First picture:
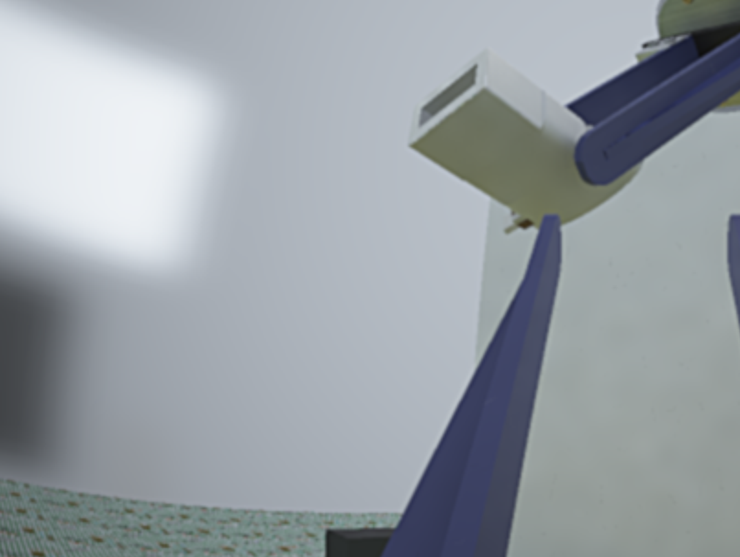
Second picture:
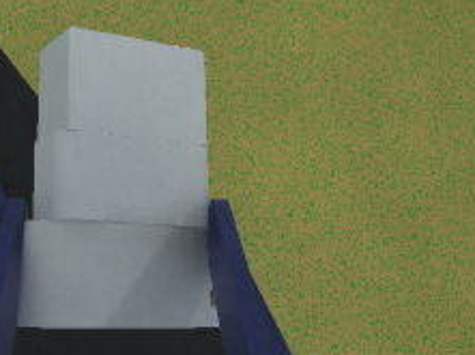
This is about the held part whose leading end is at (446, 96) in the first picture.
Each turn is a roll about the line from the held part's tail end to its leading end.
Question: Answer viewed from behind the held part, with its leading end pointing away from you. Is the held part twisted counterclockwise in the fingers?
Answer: No
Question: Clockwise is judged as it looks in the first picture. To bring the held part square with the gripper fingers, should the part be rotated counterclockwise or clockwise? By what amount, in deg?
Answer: Clockwise, 28 degrees
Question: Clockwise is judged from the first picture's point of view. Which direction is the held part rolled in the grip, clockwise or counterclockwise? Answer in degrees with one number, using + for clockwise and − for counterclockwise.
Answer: -28
